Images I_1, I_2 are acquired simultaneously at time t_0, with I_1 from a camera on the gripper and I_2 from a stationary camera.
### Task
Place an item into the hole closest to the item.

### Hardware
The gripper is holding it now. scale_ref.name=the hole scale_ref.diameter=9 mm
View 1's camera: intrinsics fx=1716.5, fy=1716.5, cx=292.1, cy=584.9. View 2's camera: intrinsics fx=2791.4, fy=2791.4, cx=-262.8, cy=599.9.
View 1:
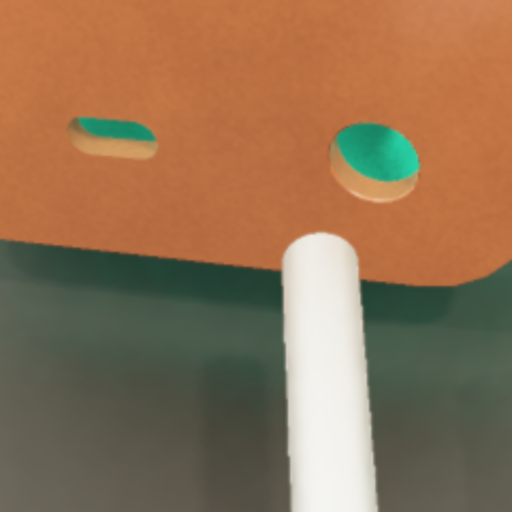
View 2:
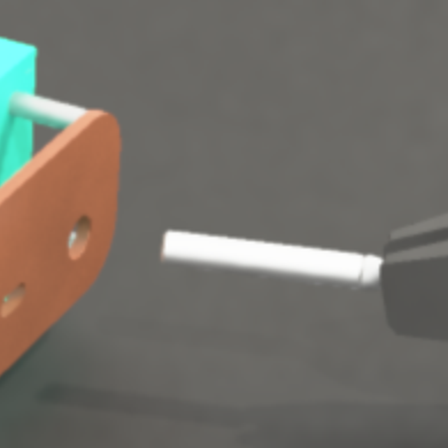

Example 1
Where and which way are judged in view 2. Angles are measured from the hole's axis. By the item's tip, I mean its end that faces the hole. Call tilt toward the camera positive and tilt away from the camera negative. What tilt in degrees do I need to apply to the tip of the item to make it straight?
-15°

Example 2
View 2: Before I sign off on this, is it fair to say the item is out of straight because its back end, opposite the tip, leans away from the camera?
Yes

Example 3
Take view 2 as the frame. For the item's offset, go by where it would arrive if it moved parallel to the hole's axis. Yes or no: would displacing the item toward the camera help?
No

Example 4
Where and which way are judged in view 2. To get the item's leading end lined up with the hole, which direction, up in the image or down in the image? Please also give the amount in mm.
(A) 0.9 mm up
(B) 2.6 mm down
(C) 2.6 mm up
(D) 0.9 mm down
B

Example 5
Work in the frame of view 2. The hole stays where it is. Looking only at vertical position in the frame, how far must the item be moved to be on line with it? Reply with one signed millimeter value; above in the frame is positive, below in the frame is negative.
-2.6 mm

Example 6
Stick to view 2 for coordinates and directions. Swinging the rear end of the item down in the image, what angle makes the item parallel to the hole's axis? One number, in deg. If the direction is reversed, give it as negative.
9
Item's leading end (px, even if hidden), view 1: (319, 258)
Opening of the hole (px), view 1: (373, 162)
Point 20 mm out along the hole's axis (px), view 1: (321, 297)
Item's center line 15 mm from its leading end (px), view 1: (326, 374)
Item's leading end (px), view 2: (163, 247)
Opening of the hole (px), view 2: (79, 236)
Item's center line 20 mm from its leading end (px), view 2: (265, 260)
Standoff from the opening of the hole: 18.5 mm
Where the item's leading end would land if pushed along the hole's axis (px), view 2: (79, 223)
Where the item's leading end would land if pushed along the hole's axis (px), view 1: (369, 134)

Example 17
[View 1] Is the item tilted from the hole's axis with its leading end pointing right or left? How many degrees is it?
16° left

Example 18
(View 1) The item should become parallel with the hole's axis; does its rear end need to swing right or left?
Left
